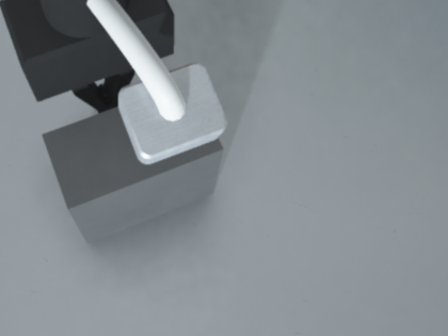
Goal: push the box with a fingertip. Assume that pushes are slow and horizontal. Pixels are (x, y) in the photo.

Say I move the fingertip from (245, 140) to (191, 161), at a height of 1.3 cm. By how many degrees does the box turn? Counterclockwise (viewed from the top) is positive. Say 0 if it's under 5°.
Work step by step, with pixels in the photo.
In the photo, it goes mostly left.
The center of mass is at (135, 167). Projected to the push's height, it's at (138, 182).
The push's line passes through the center of mass.
Pushing left, through the center of mass, slides it with almost no turn.
Answer: 0
